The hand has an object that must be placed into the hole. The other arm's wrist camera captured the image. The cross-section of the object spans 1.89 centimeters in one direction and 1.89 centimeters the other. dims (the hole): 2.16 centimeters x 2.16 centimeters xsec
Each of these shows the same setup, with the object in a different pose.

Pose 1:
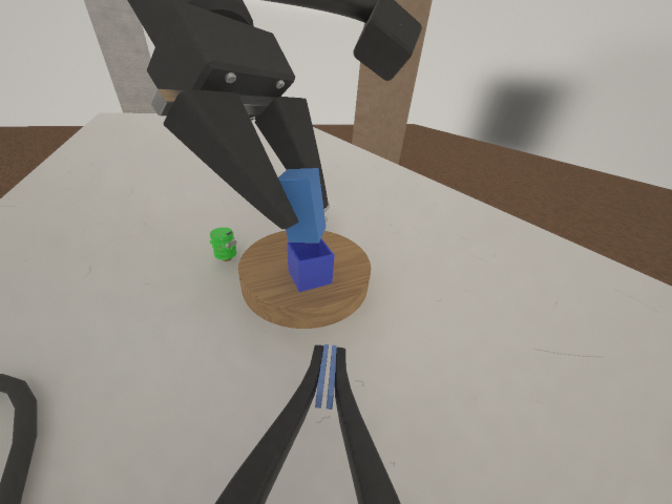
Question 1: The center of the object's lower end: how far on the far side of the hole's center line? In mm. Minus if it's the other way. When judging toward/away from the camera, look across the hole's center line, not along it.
-4.1

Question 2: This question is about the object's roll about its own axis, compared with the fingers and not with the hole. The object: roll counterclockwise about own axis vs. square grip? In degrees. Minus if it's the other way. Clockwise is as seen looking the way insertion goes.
18.0
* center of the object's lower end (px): [308, 235]
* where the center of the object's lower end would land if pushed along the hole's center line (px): [307, 251]
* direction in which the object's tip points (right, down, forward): [0.10, 0.83, 0.55]

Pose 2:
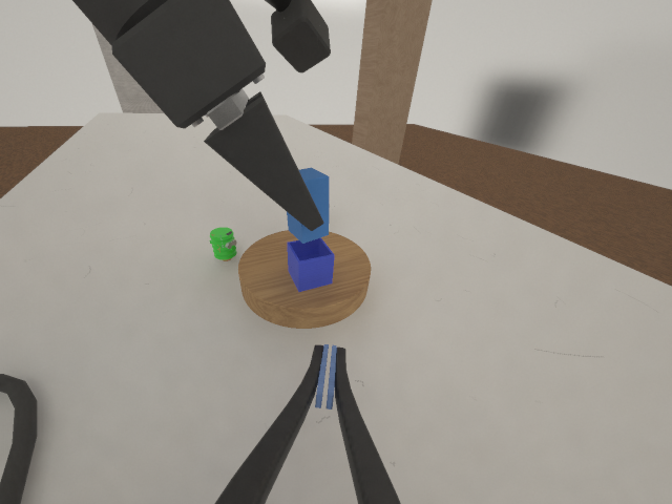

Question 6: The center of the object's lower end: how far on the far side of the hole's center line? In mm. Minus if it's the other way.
1.7

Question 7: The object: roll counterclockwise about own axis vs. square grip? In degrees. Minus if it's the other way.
20.7

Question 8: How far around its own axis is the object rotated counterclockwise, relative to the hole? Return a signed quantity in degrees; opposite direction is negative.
9.8
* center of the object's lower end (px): [308, 233]
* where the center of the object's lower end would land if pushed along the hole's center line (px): [308, 247]
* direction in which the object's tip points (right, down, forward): [-0.02, 0.82, 0.57]

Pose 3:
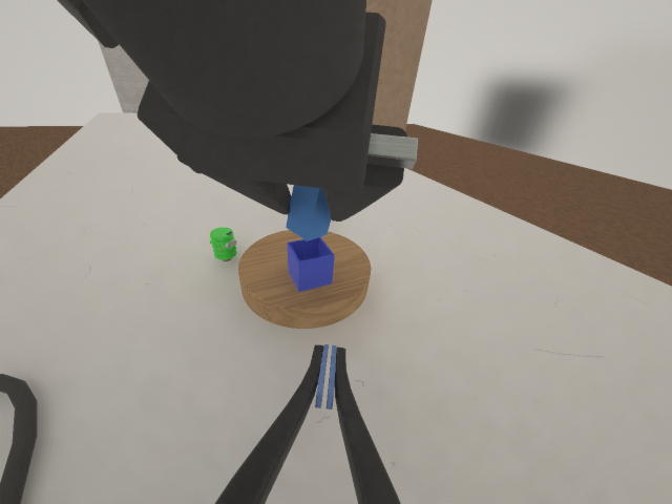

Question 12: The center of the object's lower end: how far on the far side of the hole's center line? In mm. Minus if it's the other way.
1.9

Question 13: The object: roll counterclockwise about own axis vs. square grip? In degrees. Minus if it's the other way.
-30.4

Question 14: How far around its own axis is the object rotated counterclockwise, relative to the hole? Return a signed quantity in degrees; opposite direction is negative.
25.8
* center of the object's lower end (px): [306, 231]
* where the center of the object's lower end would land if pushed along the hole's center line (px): [306, 246]
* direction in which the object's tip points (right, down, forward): [-0.26, 0.84, 0.47]

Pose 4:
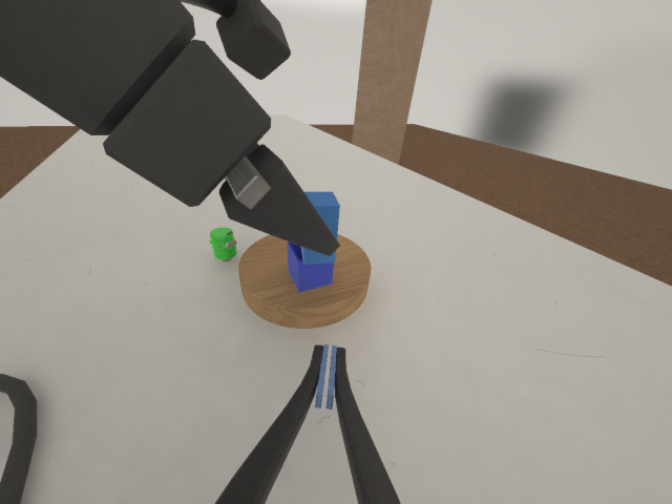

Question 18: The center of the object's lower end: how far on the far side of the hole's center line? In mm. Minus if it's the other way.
-9.5

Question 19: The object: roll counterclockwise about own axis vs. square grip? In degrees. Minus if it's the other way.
-16.0

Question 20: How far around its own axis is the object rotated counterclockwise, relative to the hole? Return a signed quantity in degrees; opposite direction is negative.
-13.8
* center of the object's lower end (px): [317, 255]
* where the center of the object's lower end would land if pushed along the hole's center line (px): [317, 257]
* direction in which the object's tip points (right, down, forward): [-0.07, 0.82, 0.56]

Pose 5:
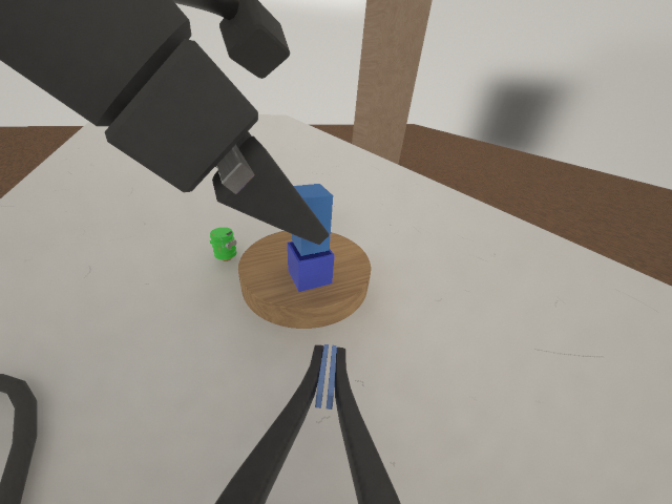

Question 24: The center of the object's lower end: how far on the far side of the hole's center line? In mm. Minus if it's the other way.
0.0

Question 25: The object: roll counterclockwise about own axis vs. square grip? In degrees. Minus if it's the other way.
0.0

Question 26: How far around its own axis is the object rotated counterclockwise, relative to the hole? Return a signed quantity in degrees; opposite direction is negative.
0.0
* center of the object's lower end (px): [310, 245]
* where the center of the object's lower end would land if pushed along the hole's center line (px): [310, 248]
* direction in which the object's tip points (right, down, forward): [-0.07, 0.82, 0.56]

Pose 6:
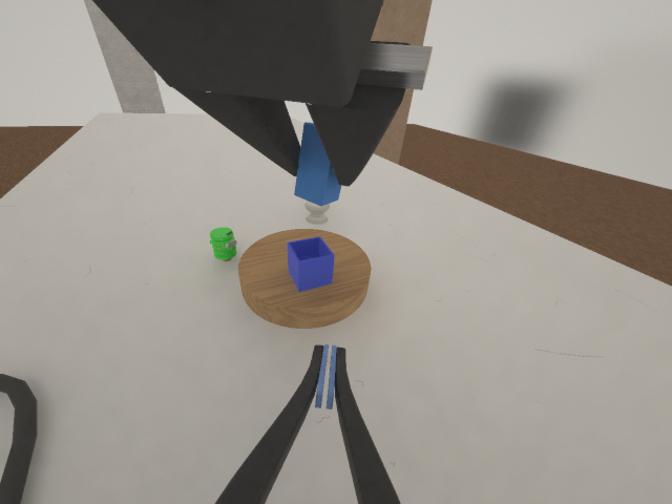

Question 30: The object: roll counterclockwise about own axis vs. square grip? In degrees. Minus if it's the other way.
-11.2

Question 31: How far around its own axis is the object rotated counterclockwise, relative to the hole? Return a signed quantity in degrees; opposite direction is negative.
34.5
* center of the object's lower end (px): [316, 198]
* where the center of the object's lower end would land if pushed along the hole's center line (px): [315, 248]
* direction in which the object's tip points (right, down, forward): [-0.21, 0.84, 0.49]

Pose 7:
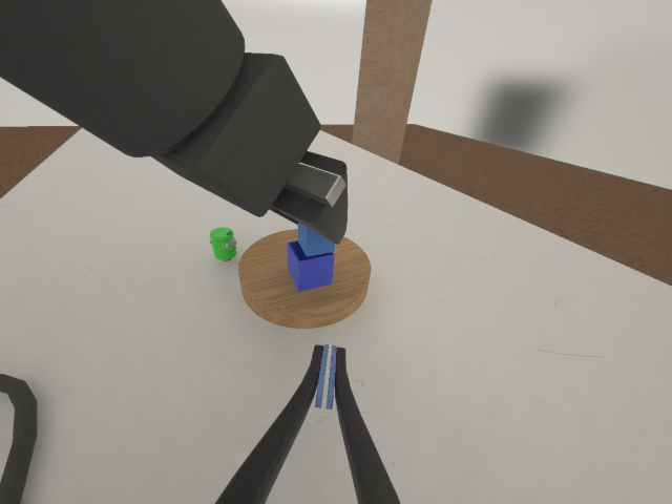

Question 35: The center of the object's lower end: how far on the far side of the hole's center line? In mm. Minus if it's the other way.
1.6

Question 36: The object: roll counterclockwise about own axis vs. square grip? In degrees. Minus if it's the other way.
-28.4

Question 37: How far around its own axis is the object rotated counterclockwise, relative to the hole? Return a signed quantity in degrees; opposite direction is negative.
-2.2
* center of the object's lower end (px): [315, 247]
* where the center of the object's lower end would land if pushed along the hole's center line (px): [315, 247]
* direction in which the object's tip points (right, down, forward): [-0.07, 0.82, 0.56]

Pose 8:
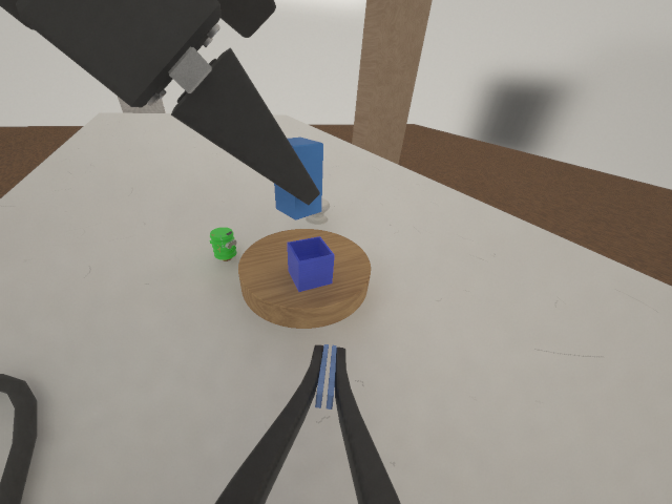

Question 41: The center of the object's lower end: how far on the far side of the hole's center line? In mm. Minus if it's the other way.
-2.8

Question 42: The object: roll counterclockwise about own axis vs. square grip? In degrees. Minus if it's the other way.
18.6

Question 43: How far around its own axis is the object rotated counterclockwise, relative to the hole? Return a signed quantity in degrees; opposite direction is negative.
18.6
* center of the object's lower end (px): [298, 211]
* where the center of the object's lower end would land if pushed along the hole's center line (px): [299, 250]
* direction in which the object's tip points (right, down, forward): [-0.06, 0.84, 0.54]
